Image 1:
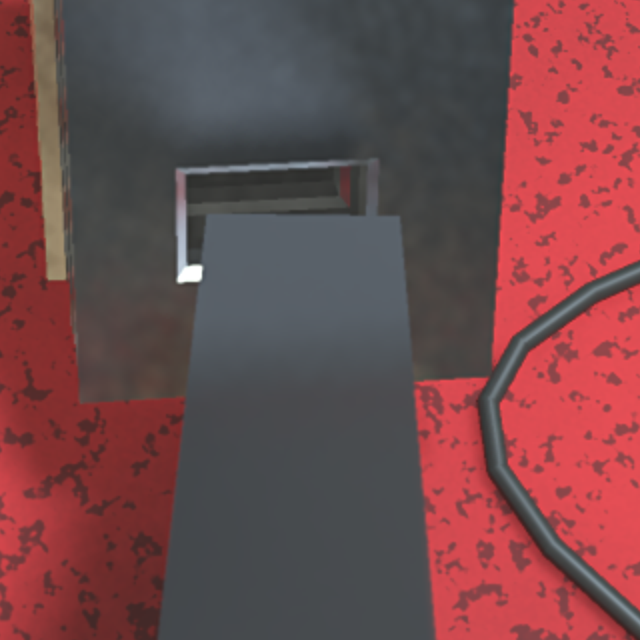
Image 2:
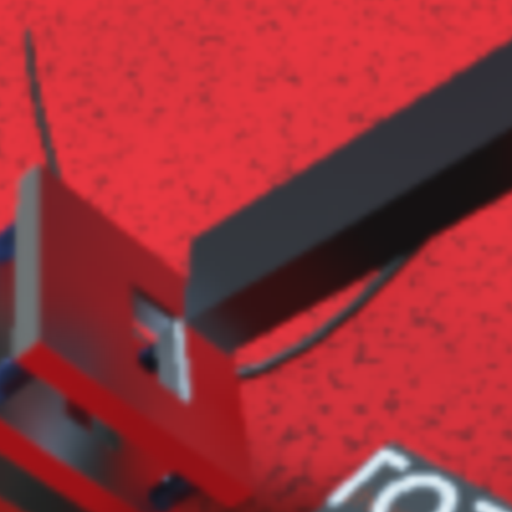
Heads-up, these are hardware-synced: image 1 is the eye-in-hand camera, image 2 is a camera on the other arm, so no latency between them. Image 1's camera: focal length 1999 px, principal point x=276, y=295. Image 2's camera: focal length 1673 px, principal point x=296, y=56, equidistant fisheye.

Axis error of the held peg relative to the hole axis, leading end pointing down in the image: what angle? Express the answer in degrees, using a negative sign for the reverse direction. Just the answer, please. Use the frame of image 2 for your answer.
-5.5
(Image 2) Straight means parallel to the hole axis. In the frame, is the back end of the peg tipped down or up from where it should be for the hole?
down
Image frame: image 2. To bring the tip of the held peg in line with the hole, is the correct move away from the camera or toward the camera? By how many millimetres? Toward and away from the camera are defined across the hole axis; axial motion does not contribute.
0.3 mm toward
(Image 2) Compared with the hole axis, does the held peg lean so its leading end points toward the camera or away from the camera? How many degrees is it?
7.2° away
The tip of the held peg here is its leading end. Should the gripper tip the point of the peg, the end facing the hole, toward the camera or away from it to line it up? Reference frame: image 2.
Toward the camera
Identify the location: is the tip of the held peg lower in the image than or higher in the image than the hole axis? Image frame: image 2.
higher
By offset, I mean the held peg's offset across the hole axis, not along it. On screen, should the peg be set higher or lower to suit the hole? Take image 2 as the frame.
lower
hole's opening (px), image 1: x=277, y=220
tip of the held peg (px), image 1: x=302, y=263
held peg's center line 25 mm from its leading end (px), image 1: x=300, y=391
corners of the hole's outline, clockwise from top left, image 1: x=186, y=177, x=369, y=168, x=366, y=261, x=187, y=271
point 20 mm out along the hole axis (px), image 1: x=307, y=308
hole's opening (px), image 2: x=159, y=340
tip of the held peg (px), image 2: x=208, y=297
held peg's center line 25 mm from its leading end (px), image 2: x=327, y=226
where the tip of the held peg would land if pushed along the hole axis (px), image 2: x=156, y=335
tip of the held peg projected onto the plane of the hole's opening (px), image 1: x=285, y=214
